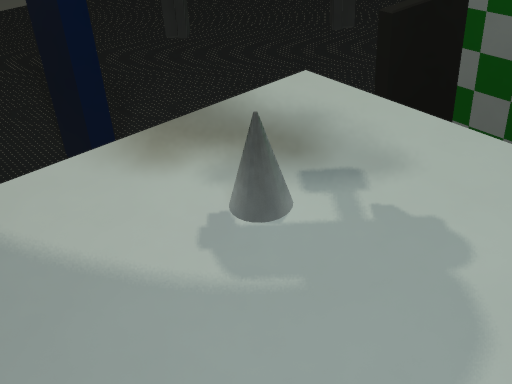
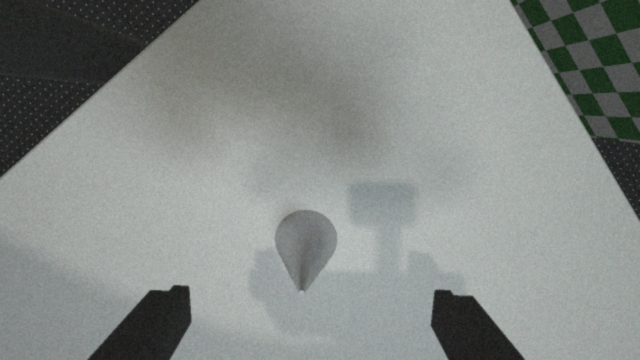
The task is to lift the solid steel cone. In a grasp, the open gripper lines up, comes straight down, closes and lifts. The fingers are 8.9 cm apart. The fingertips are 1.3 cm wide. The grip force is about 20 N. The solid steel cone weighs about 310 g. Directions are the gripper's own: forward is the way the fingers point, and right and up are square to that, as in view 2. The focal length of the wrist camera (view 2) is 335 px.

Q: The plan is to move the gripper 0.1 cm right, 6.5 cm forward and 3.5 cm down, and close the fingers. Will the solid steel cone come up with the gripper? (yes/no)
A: no

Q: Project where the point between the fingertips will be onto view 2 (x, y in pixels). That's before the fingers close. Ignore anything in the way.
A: (314, 294)

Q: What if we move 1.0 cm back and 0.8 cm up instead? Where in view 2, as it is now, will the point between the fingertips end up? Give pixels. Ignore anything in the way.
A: (312, 301)

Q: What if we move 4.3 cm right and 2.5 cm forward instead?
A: (410, 274)

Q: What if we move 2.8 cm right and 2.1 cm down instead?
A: (383, 355)

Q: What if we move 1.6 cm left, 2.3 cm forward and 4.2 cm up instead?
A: (275, 180)

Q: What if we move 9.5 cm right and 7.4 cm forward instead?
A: (475, 235)

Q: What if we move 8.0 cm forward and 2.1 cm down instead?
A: (313, 261)
